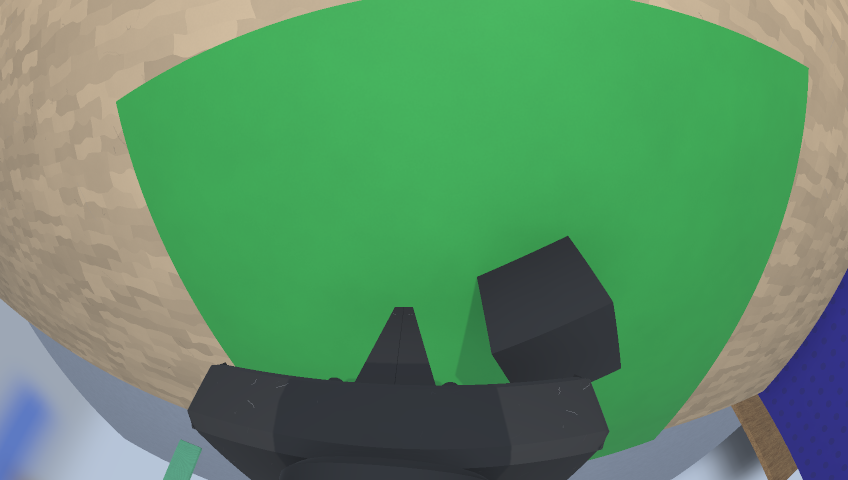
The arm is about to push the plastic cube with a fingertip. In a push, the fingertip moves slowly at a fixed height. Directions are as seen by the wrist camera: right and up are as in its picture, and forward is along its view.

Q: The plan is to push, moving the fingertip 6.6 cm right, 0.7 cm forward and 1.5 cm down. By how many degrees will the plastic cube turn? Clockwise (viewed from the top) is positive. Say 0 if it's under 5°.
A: -32
